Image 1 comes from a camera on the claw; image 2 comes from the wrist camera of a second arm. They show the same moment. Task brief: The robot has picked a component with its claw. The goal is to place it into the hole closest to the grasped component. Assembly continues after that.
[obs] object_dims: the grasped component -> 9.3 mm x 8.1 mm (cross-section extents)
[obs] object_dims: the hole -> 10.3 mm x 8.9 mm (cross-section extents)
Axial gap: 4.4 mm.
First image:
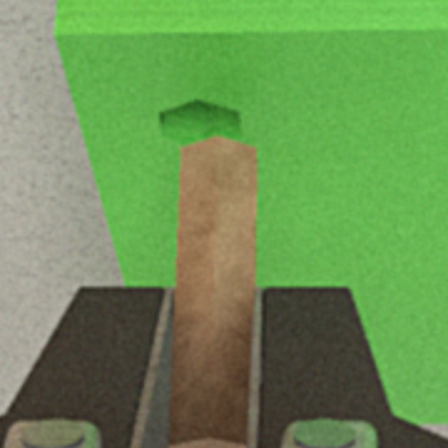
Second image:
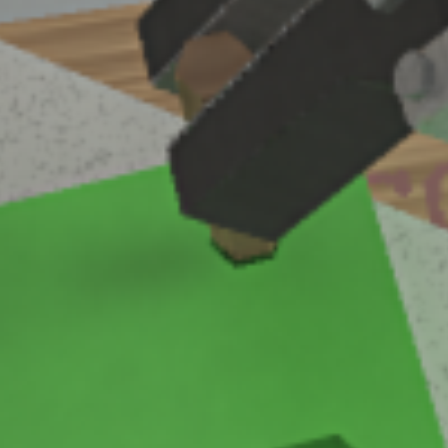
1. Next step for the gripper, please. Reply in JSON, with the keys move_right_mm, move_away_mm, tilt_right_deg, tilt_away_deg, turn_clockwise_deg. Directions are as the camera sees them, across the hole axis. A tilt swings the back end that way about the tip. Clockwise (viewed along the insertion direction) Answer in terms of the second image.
{"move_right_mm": -0.3, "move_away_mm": 2.1, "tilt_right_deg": 0, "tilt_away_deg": 0, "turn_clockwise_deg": -1}
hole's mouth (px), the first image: x=201, y=125
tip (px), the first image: x=219, y=158
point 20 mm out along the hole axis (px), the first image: x=195, y=289
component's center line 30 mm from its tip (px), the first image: x=212, y=421
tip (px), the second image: x=247, y=229
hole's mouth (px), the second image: x=246, y=234
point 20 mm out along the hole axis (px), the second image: x=228, y=142
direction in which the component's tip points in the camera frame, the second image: [0.04, 0.33, 0.94]
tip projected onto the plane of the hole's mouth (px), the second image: x=251, y=248
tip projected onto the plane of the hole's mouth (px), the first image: x=220, y=124
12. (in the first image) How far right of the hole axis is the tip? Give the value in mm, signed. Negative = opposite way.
2.1
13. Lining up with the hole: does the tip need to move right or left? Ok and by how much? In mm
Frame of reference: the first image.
left, 2.1 mm
